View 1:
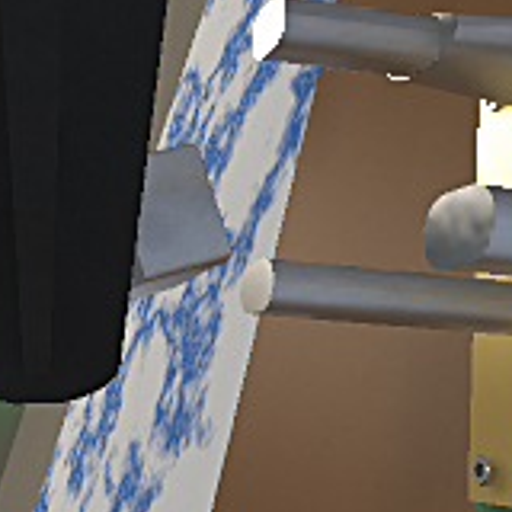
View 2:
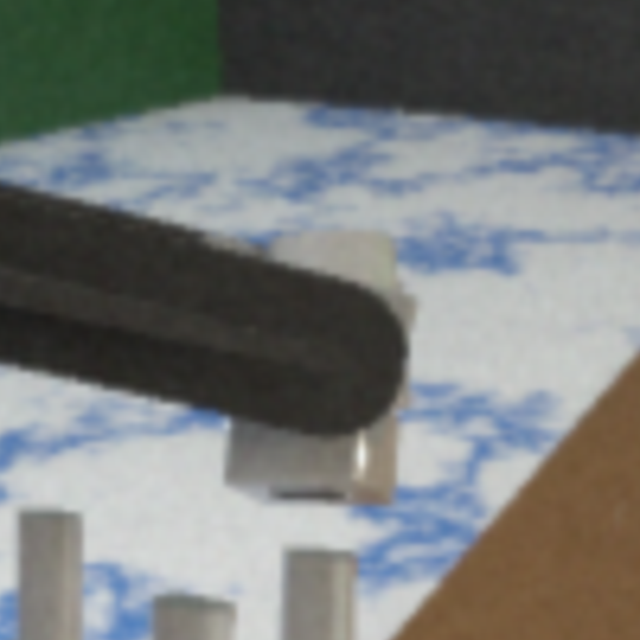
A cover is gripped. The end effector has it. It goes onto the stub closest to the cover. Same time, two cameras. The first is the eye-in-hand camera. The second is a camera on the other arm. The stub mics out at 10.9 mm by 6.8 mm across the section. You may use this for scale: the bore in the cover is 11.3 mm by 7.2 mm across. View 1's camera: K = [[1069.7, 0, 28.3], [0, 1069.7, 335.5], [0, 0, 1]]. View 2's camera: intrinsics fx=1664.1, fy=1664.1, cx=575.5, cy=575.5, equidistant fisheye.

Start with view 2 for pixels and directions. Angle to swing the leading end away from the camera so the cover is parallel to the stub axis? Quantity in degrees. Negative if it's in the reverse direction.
21
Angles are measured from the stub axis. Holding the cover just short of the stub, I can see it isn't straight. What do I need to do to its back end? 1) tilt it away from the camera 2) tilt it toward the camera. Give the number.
2
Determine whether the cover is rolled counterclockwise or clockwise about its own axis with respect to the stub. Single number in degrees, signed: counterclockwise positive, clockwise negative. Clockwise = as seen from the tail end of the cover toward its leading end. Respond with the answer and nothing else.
5
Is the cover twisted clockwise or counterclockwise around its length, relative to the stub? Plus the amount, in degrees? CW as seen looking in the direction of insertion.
5° counterclockwise
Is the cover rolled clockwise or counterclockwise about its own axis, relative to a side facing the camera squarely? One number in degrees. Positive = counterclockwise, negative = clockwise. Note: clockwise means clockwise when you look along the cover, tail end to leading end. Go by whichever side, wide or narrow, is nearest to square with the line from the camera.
-21
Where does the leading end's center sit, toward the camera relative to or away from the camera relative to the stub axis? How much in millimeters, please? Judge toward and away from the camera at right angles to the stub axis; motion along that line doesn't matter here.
8.4 mm toward
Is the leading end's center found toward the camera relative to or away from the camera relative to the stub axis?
toward
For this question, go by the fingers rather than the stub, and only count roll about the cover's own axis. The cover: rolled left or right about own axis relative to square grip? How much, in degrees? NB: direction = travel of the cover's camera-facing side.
24° left
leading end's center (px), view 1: (183, 219)
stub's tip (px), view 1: (256, 286)
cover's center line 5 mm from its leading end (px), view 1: (149, 227)
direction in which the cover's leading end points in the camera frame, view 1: [0.91, -0.26, 0.31]
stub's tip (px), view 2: (319, 552)
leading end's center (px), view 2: (309, 495)
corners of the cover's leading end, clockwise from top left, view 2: (219, 482), (360, 483), (396, 507), (263, 506)
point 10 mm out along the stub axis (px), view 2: (322, 481)
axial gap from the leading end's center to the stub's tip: 9.5 mm
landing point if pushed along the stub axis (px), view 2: (306, 565)
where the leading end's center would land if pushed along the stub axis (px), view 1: (252, 225)
